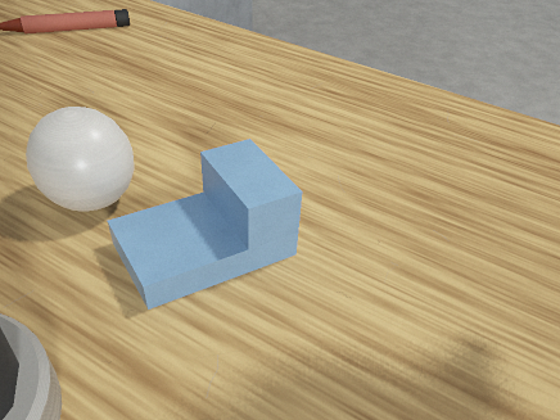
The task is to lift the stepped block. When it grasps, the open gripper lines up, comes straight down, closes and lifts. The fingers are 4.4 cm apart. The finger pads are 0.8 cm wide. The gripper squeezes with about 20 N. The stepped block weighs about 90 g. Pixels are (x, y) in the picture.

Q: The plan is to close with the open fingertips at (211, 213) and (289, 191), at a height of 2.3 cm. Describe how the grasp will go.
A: It's held firmly, and lifts cleanly.
